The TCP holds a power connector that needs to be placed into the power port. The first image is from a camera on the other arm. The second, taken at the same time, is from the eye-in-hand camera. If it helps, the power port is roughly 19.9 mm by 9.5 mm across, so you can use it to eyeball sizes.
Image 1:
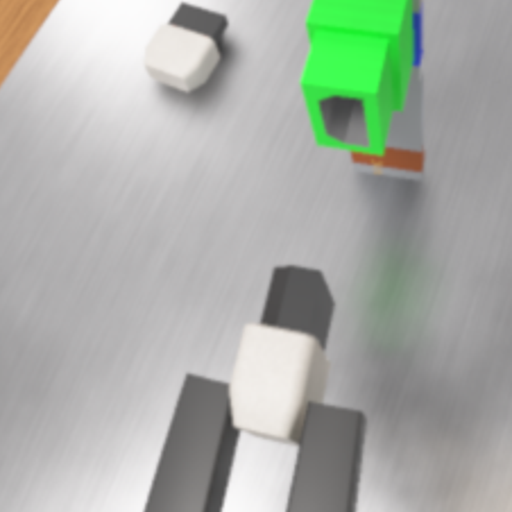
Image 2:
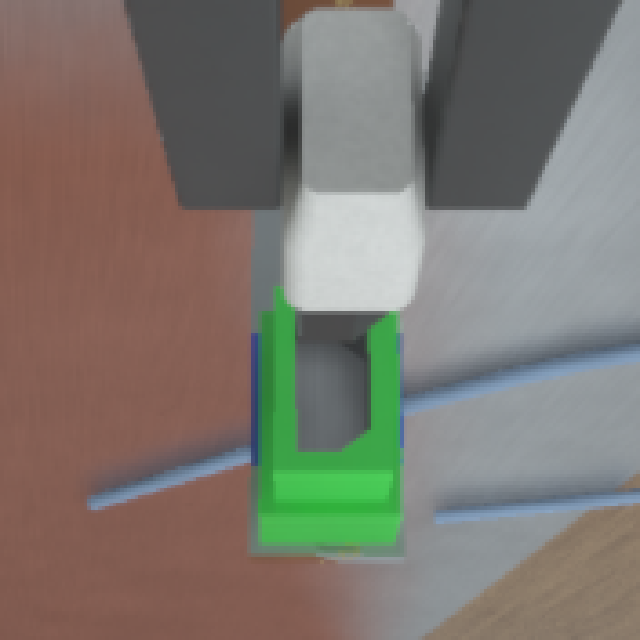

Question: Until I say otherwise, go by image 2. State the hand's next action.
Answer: It's lined up and straight, so guide it straight in.
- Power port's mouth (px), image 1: (344, 121)
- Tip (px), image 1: (305, 282)
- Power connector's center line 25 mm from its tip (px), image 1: (275, 413)
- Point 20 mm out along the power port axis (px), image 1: (322, 210)
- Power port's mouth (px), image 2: (332, 376)
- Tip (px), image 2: (343, 254)
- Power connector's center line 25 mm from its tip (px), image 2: (354, 127)
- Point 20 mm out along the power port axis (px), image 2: (338, 312)
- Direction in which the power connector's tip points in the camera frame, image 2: [0.00, 0.24, 0.97]
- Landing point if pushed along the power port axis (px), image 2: (332, 377)
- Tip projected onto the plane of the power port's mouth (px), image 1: (344, 121)
